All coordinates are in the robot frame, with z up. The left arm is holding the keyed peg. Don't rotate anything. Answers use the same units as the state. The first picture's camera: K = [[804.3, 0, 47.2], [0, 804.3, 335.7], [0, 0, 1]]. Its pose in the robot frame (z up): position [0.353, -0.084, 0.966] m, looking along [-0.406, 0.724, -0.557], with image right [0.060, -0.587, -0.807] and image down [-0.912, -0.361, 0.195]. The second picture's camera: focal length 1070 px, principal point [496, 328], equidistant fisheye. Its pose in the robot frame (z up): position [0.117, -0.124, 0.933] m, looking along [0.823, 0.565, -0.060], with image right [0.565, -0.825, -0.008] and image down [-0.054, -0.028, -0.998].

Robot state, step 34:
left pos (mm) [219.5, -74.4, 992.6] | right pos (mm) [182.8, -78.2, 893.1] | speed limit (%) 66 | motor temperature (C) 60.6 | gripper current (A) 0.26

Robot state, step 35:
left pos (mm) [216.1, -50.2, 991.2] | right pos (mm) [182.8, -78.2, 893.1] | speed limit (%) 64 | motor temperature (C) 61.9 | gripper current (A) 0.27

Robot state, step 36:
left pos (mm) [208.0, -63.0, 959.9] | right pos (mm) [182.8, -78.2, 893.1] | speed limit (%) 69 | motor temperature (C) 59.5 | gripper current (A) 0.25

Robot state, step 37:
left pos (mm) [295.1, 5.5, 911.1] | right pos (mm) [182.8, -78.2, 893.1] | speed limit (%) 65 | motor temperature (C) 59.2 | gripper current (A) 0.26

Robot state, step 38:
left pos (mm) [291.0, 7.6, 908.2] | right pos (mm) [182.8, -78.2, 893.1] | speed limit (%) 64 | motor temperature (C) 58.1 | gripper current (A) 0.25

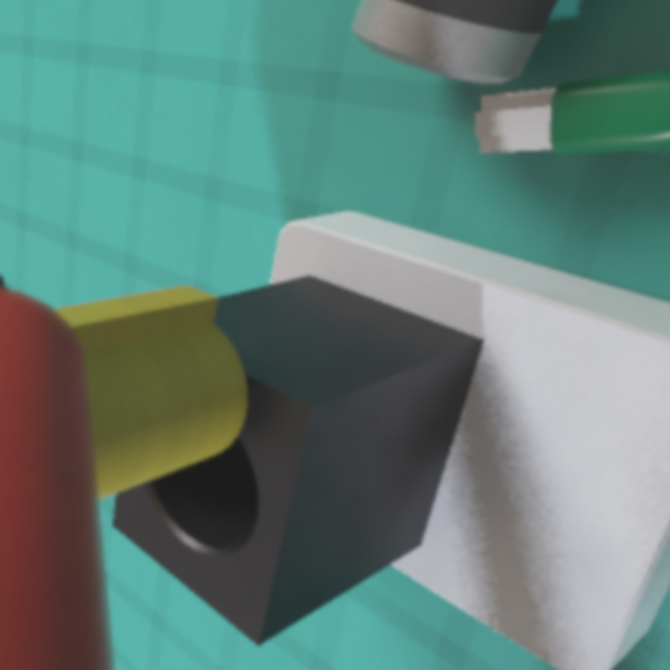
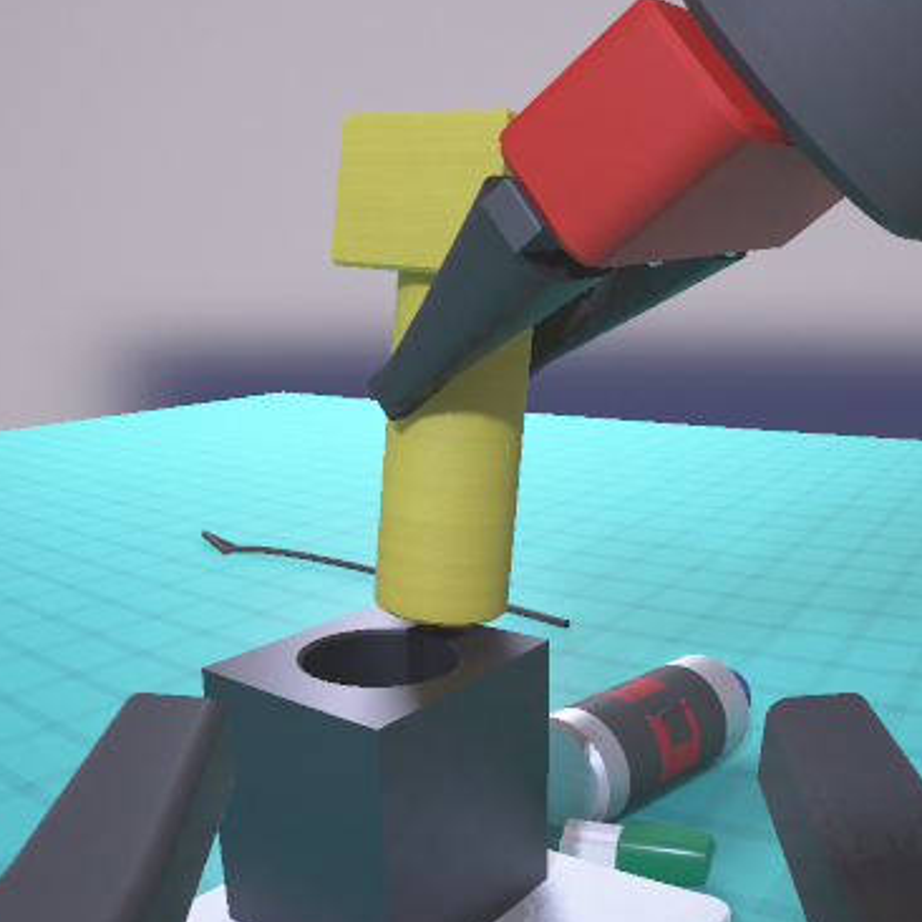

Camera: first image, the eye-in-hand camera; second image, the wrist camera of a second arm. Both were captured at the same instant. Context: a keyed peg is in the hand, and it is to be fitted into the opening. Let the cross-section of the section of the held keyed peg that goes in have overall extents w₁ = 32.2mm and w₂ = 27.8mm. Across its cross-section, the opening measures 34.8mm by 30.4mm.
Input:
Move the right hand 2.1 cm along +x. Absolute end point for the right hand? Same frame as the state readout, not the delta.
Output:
[203.8, -78.2, 893.1]
